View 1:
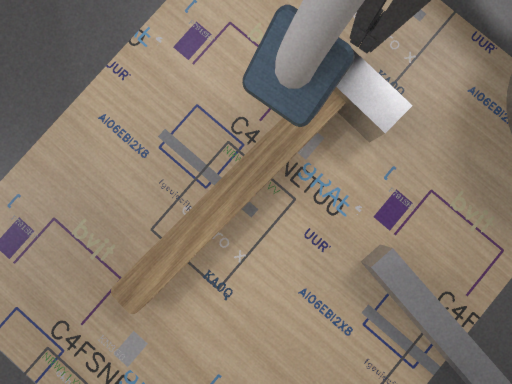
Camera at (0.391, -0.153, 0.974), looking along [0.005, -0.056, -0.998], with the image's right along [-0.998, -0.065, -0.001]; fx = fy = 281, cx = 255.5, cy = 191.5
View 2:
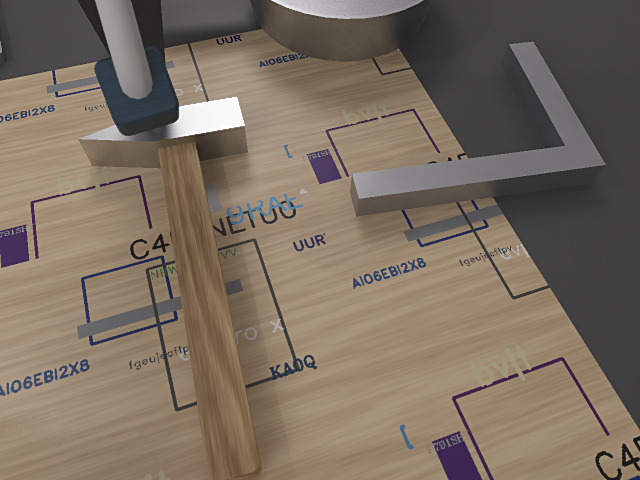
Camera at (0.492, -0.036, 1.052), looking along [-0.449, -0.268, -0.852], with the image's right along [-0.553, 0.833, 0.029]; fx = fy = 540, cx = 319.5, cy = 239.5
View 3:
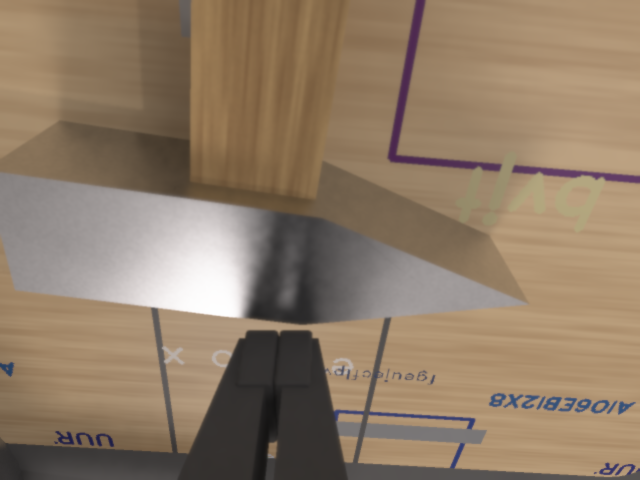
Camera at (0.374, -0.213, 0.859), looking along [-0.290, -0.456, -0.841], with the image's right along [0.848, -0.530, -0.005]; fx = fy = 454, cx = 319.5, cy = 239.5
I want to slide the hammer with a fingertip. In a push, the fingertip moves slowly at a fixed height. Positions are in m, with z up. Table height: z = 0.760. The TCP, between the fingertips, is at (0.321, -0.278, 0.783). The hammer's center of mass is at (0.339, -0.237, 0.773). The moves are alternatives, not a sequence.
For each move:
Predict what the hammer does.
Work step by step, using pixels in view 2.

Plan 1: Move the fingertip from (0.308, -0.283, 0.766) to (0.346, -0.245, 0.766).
Center of mass: (183, 151)
Path: (166, 103) to (169, 159)
Looking along the push, its line passes 0.010 m right of the center of mass.
Pushing on the right turns it counterclockwise.
Answer: It slides, and turns counterclockwise by about 15° (seen from above).

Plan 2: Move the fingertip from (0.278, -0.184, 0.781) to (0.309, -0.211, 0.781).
Center of mass: (183, 151)
Path: (301, 121) to (240, 132)
The line of the push goes through the center of mass.
That leaves almost no lever to turn it.
Answer: It slides along with almost no turn.
